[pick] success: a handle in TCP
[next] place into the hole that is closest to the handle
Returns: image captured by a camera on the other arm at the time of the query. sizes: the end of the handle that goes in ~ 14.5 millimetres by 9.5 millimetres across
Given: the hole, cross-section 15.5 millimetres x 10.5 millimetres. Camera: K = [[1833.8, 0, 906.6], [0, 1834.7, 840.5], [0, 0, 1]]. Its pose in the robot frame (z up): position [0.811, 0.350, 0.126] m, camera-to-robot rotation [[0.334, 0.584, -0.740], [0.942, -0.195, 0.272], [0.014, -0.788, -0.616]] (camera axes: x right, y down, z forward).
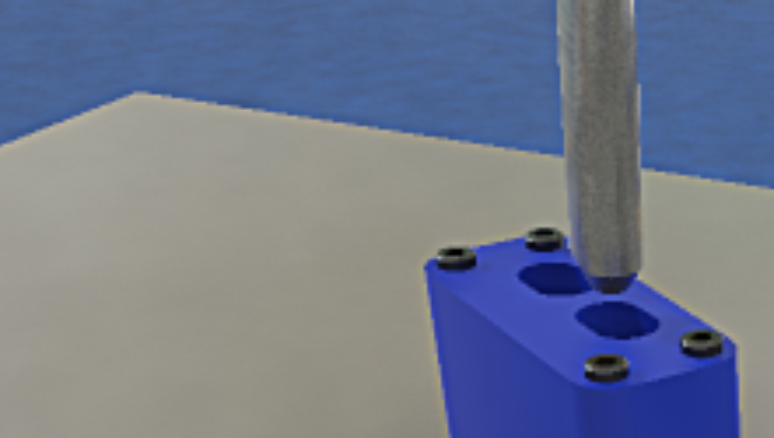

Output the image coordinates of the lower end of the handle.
(607, 281)

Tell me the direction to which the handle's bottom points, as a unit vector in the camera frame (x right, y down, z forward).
[-0.07, 0.74, 0.67]

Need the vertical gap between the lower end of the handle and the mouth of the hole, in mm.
5.3 mm

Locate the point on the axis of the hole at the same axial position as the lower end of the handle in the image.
(614, 286)

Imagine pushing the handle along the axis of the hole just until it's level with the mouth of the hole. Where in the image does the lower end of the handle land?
(610, 315)

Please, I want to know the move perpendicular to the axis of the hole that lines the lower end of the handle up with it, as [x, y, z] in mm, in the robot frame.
[2.2, 0.6, 0.0]

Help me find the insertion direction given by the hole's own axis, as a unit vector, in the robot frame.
[0.00, 0.00, -1.00]

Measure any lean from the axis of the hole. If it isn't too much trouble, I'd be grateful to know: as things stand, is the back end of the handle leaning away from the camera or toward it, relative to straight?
Toward

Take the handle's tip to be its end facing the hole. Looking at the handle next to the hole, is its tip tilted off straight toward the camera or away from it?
Its tip is tilted off away from the camera.

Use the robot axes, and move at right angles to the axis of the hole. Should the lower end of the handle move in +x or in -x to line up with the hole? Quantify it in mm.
+x, 2.2 mm

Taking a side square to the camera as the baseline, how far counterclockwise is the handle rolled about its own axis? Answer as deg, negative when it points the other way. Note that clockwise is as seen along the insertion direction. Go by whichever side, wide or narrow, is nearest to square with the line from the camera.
14.7

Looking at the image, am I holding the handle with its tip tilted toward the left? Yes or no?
Yes

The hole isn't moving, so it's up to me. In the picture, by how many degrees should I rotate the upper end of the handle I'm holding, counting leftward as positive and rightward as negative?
2.4°

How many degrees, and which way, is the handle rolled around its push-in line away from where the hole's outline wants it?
12.5° clockwise.

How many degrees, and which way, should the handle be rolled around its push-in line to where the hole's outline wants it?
12.5° counterclockwise.

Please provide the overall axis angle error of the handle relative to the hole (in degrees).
5.3°
